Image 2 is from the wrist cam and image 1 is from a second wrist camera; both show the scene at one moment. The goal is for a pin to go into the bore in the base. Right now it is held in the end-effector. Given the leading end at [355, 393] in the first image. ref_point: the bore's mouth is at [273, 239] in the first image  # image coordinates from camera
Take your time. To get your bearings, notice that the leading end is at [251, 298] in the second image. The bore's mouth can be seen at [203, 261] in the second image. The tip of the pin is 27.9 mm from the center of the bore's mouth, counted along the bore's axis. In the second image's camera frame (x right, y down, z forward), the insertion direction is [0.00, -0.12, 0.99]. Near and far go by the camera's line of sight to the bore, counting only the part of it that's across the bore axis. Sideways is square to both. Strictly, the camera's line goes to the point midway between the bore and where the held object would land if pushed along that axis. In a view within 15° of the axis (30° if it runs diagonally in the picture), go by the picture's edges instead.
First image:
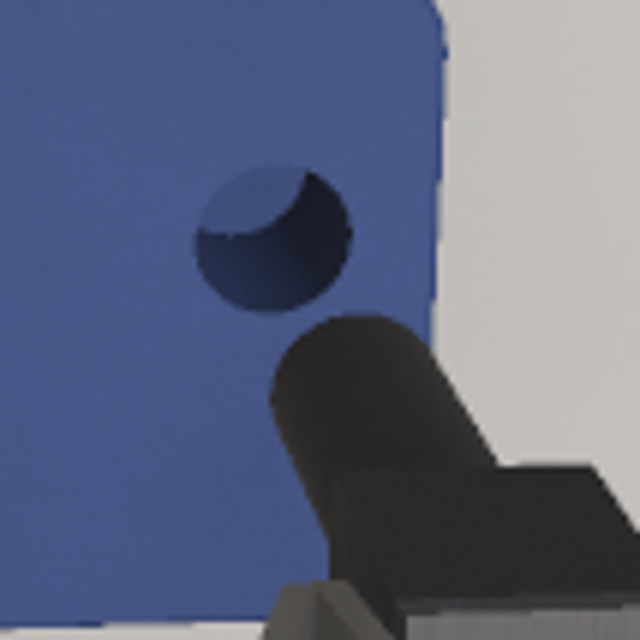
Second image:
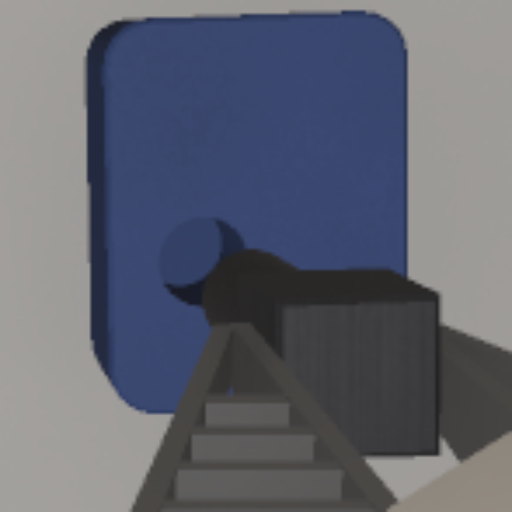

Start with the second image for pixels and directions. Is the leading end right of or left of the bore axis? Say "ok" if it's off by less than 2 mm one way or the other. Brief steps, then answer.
Leading end at [251, 298], bore at [203, 261]
Gap along the axis ≈ 27.9 mm
Pushed straight in, it lands at [202, 261]
Its miss has a component of 0.3 px left
Scale that way ≈ 9.01 px/mm
Offset = 0.3 / 9.01 = 0.0 mm
Answer: ok
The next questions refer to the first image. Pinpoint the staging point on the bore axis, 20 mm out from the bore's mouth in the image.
[329, 345]
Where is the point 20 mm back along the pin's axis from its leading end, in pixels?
[429, 534]
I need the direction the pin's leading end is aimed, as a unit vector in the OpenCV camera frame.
[0.00, -0.37, 0.93]
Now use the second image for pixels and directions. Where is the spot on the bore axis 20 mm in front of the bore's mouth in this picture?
[236, 286]
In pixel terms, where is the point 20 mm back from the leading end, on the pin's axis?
[296, 332]
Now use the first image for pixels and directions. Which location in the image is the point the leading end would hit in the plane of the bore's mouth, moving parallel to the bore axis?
[273, 239]
